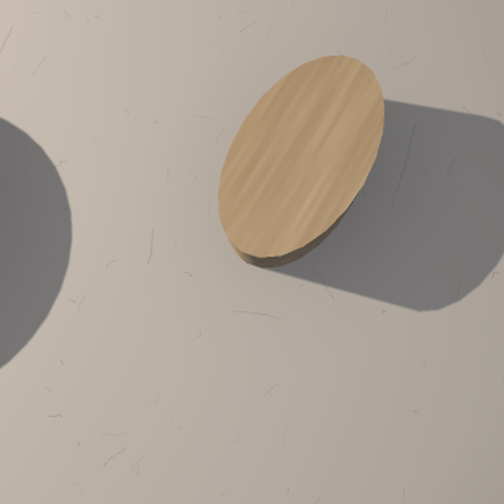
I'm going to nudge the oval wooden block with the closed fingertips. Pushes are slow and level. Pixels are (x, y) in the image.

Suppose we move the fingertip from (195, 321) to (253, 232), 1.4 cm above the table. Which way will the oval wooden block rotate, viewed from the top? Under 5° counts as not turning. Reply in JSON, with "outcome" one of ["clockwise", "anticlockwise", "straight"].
{"outcome": "straight"}
